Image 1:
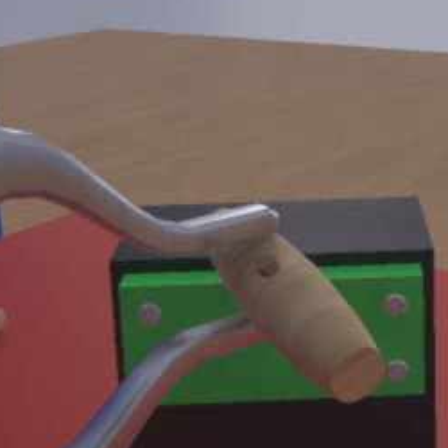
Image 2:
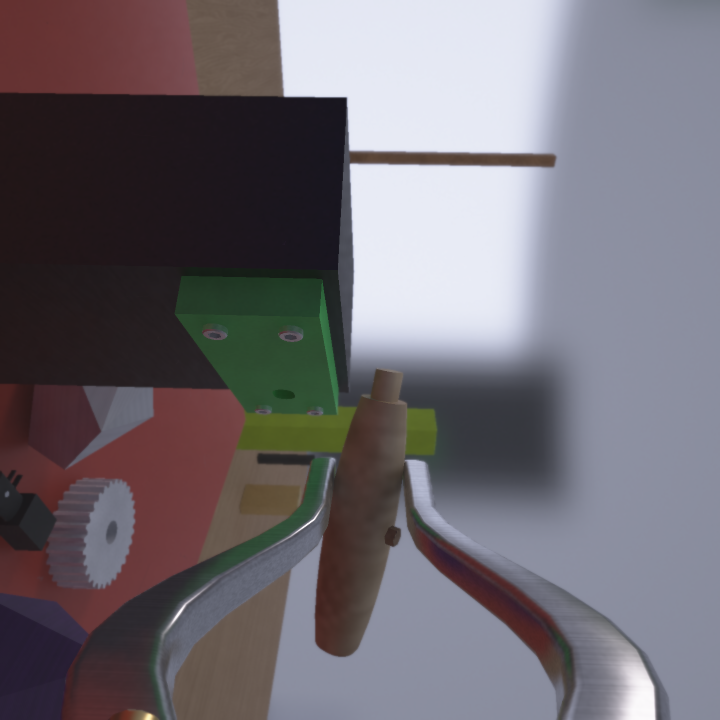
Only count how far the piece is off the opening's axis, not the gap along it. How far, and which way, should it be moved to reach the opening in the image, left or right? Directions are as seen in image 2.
22.8 mm left
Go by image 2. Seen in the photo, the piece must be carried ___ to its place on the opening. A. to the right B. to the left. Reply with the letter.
B
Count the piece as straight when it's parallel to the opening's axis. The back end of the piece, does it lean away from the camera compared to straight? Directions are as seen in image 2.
Yes
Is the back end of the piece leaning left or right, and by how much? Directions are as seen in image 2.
Left, 7.4°
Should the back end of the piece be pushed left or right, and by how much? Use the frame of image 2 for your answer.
Right, 7.4°
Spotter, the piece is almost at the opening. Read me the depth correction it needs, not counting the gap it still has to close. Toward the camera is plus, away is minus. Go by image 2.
-24.2 mm
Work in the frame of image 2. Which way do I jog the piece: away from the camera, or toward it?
away
